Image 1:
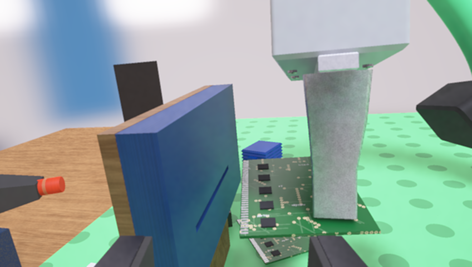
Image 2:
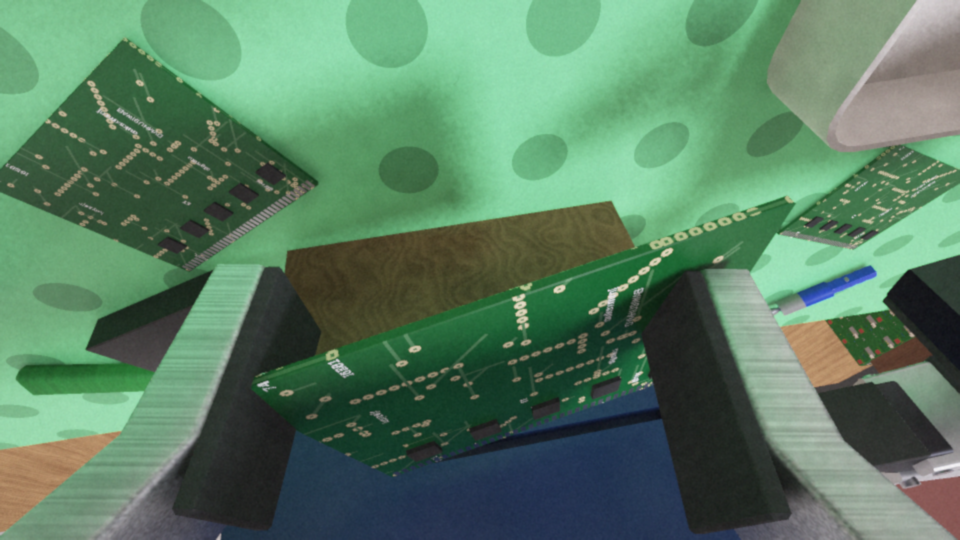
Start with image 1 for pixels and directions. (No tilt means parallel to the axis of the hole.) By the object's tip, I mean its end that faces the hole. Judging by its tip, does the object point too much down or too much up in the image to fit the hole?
down
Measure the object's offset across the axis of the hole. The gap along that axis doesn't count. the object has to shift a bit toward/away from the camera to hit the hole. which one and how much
away, 0.7 mm
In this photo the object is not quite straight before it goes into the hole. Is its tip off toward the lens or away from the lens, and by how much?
Toward the lens, 6°
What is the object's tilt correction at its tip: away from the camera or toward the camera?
The tip needs 6° away from the camera.
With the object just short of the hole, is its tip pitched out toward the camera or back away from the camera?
Out toward the camera
